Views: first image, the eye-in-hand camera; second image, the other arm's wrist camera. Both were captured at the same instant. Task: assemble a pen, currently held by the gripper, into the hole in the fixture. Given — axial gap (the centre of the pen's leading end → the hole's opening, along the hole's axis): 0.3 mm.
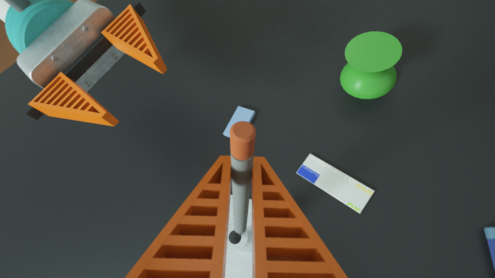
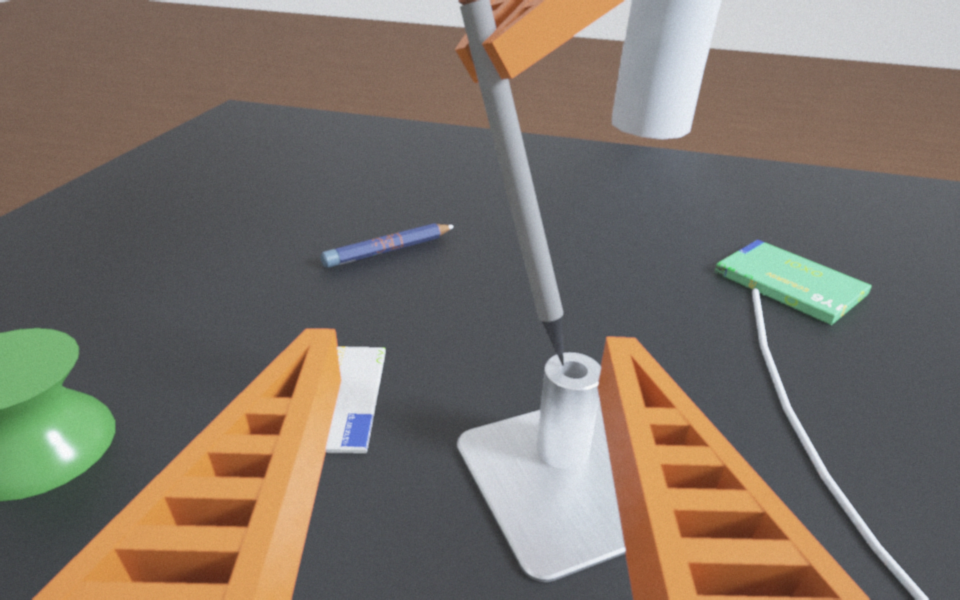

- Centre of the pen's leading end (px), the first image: [239, 234]
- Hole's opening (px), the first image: [234, 237]
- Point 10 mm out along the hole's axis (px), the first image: [230, 235]
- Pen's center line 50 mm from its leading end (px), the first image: [240, 213]
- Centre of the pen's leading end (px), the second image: [562, 365]
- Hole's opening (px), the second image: [574, 369]
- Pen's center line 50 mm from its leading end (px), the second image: [531, 237]
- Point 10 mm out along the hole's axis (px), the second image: [577, 347]
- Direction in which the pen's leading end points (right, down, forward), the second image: [0.26, 0.88, 0.40]
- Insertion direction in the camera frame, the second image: [-0.03, 0.84, 0.55]
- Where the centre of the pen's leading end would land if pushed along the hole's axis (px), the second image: [562, 365]
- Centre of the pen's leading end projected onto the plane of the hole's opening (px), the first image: [240, 234]
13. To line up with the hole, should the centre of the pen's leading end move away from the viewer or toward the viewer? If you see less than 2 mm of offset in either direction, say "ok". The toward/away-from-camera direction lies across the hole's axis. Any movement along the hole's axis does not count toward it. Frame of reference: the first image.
Away
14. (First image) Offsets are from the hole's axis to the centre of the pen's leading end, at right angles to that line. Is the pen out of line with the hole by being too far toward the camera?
Yes
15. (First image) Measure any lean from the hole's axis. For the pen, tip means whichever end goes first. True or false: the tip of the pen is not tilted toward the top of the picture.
True
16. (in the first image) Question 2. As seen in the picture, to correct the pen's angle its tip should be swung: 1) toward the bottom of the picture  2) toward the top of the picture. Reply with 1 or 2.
2
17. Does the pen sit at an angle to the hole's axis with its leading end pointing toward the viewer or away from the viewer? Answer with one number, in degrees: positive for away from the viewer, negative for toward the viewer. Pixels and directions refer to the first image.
14
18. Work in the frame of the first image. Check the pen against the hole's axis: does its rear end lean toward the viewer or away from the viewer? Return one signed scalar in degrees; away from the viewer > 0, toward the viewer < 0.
-14
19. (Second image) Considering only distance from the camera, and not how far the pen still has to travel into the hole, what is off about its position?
It is too far from the camera
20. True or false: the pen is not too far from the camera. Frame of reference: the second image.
False
